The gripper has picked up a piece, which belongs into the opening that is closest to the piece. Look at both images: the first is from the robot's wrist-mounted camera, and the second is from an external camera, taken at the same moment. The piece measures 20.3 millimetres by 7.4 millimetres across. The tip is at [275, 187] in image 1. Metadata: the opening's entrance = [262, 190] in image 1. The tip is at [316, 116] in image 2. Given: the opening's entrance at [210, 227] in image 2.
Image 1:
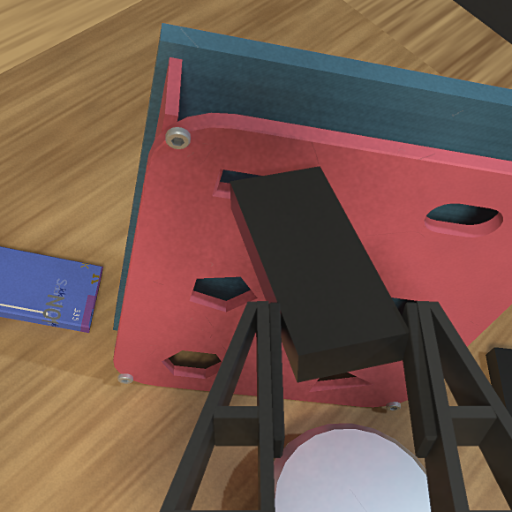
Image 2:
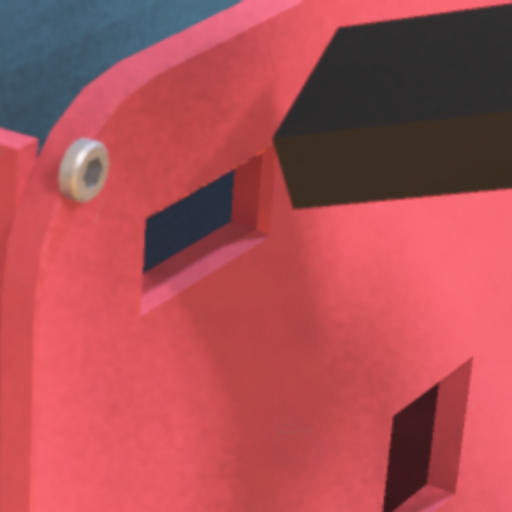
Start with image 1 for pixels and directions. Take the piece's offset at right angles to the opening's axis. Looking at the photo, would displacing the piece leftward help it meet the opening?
Yes

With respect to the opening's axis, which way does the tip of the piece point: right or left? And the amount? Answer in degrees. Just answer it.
15° left

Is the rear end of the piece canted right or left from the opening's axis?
Right

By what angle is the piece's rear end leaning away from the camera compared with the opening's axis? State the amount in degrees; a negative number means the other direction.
-13

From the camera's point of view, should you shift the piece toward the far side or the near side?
The far side

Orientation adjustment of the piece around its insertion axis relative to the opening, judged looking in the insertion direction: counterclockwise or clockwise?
clockwise
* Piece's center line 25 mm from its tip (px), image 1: [309, 261]
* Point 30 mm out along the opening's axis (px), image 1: [263, 294]
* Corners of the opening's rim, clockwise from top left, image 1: [223, 172], [309, 185], [299, 206], [216, 194]
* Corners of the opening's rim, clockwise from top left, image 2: [150, 223], [271, 154], [265, 231], [146, 303]
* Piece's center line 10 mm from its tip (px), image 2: [422, 103]
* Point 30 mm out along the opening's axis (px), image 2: [492, 309]
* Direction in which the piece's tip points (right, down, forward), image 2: [-0.83, 0.01, 0.56]
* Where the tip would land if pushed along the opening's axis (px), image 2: [214, 91]
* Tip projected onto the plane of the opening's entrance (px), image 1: [274, 150]

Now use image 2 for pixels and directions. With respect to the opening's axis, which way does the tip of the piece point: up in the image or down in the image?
Down

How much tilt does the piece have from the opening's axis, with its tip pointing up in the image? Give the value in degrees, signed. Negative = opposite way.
-19
